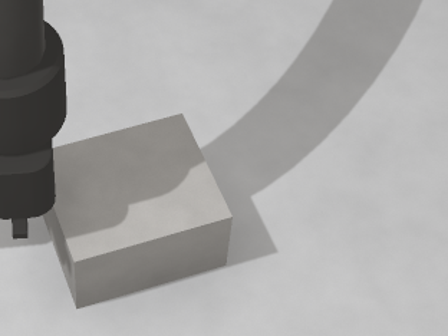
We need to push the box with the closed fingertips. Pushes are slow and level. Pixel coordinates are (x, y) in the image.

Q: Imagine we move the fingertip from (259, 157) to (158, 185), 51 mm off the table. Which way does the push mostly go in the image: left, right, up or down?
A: left

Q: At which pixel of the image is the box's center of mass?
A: (130, 209)

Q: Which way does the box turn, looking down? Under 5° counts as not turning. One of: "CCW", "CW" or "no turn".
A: no turn
